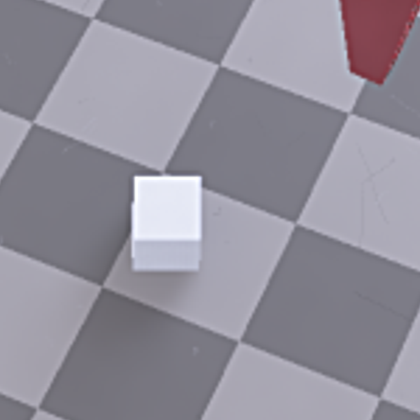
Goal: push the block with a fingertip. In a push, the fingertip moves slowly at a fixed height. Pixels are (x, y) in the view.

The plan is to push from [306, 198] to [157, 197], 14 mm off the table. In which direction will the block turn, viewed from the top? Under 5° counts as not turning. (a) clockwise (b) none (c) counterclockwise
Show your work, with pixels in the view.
In the view, it goes mostly left.
The center of mass is at [166, 223].
The push's line passes above the center of mass.
Pushing left, above the center of mass, turns it counterclockwise.
Answer: c
